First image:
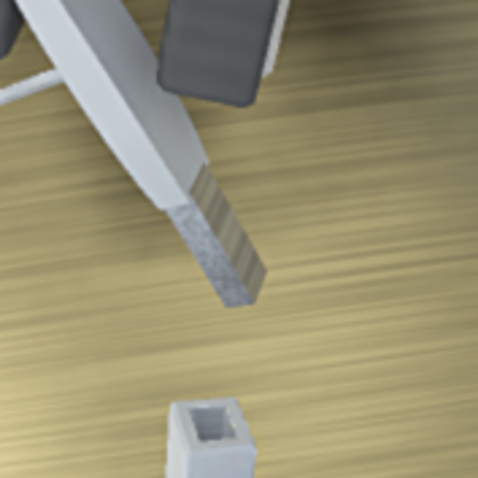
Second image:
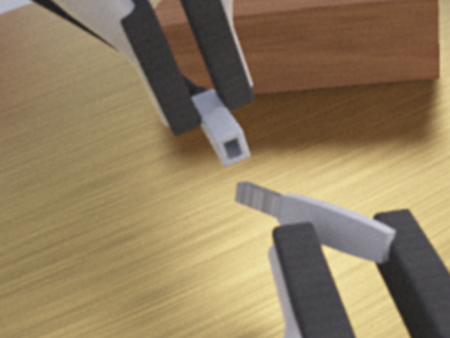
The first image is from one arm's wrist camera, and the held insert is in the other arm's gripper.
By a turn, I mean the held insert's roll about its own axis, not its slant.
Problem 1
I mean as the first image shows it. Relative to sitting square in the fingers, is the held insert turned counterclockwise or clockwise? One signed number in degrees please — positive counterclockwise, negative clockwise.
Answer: -18
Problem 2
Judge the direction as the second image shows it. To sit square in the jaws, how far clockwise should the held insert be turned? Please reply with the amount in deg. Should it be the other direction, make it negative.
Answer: -18
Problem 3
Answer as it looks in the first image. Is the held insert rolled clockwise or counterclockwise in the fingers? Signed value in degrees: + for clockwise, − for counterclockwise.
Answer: 18
